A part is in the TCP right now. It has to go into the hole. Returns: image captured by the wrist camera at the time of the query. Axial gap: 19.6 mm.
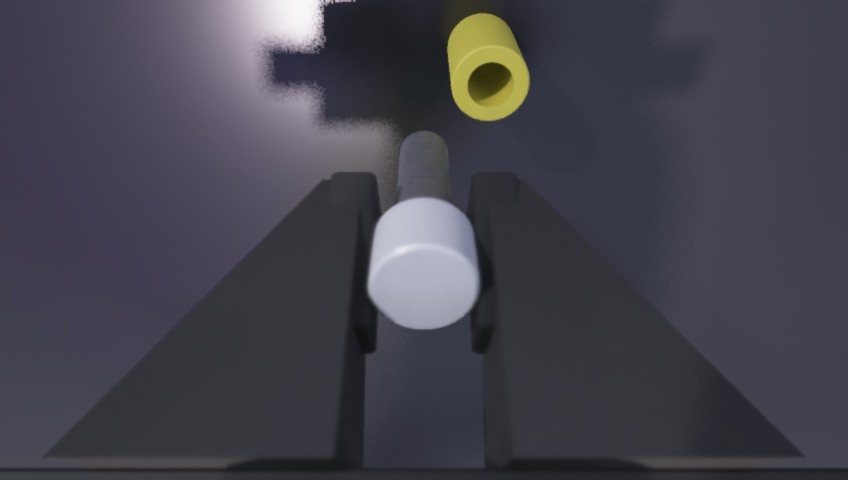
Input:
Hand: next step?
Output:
Move the part 1.51 cm right and 0.39 cm toward the camera. Then push it straight in.
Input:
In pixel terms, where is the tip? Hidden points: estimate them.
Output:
x=424, y=151
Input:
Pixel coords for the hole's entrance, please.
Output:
x=490, y=85
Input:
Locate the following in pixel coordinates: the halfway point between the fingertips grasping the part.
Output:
x=423, y=194
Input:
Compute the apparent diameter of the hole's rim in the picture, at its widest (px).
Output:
47 px
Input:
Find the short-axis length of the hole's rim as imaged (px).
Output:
44 px
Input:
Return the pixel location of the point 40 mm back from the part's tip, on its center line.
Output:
x=424, y=283
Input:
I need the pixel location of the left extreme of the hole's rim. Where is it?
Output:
x=467, y=88
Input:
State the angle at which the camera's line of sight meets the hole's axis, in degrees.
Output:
21°
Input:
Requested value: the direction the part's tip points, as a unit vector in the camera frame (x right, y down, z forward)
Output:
[0.00, -0.58, 0.82]
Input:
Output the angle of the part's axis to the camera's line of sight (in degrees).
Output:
27°
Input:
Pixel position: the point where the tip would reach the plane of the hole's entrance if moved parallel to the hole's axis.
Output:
x=424, y=111
